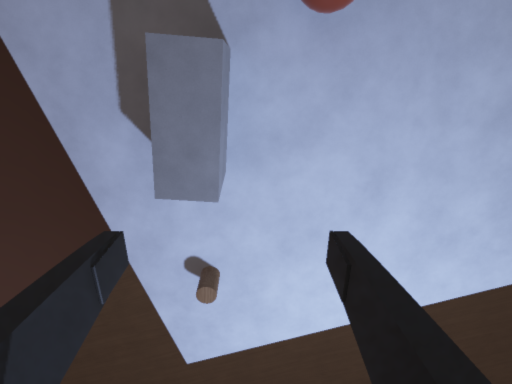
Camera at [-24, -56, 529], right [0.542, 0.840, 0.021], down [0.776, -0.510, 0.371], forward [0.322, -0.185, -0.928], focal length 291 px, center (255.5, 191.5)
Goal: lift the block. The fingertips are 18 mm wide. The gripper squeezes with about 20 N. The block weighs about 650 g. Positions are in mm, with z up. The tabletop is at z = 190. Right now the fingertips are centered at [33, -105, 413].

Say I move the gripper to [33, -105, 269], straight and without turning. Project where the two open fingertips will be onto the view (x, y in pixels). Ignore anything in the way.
[187, 161] and [288, 162]

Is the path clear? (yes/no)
no
